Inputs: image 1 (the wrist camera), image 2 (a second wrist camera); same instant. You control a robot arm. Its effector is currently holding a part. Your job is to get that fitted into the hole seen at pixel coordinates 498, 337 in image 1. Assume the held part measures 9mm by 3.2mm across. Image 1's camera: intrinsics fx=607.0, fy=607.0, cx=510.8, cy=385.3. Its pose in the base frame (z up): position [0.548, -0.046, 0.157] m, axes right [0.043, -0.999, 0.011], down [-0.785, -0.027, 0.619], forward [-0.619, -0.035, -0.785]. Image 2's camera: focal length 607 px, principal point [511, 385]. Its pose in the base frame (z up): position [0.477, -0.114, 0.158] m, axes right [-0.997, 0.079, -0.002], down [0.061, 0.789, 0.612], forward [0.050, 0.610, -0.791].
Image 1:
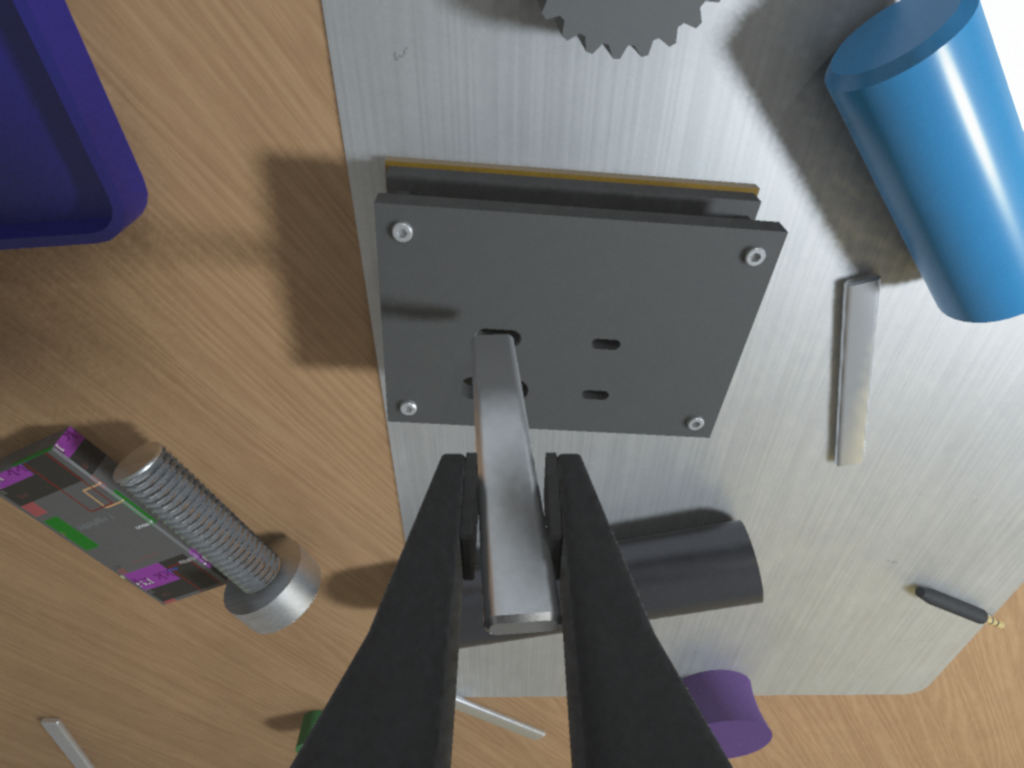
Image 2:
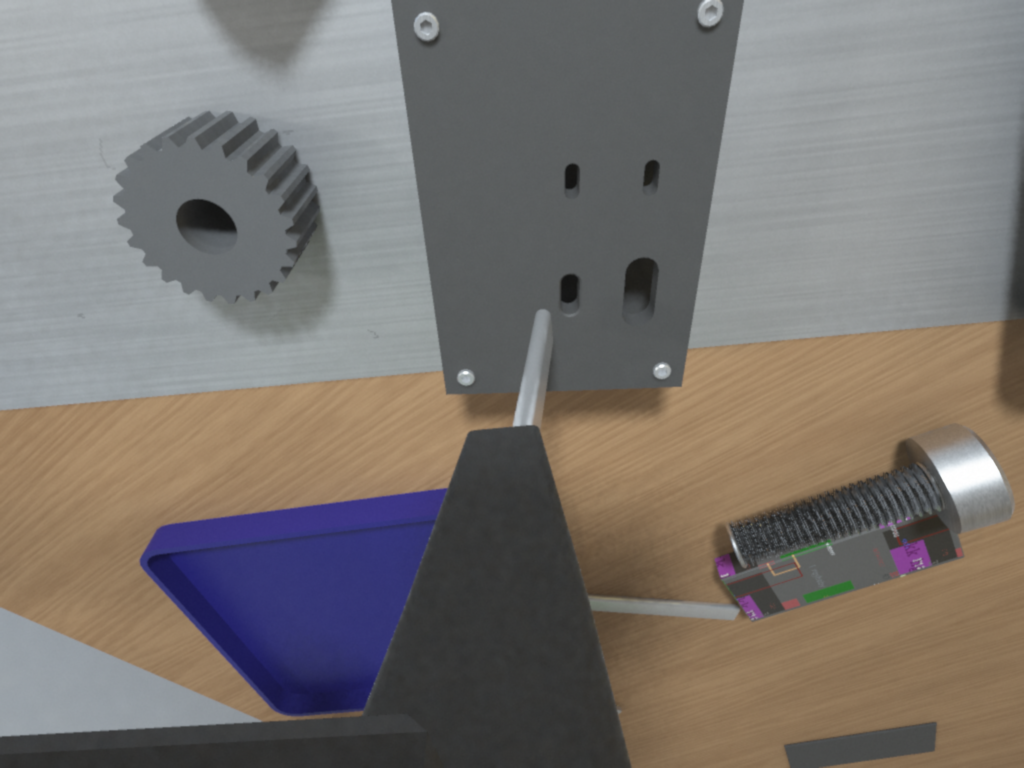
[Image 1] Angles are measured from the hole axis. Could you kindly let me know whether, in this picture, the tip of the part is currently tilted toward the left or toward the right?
The tip is tilted toward the left.
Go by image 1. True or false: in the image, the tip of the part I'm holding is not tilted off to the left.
False
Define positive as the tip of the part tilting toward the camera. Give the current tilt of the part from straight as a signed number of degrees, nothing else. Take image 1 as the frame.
-7
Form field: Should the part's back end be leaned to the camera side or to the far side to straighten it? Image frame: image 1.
The back end should be leaned 7° to the far side.
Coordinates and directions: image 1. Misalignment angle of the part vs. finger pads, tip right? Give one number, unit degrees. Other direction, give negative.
-4
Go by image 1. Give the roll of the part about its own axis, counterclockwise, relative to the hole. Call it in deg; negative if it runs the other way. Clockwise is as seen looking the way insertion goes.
4
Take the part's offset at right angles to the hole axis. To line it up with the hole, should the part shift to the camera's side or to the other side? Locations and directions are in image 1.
the other side
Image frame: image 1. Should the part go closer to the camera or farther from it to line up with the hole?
Farther
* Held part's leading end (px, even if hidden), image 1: [492, 340]
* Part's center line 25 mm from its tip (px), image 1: [499, 404]
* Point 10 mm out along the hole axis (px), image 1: [497, 363]
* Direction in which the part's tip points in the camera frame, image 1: [-0.08, -0.52, 0.85]
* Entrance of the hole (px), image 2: [570, 295]
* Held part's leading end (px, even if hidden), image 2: [544, 327]
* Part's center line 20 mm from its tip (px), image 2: [535, 380]
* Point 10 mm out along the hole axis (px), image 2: [573, 319]
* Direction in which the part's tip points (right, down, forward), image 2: [0.13, -0.57, 0.81]
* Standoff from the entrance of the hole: 10 mm
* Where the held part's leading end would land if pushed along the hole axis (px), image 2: [542, 303]
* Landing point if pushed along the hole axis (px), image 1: [492, 315]
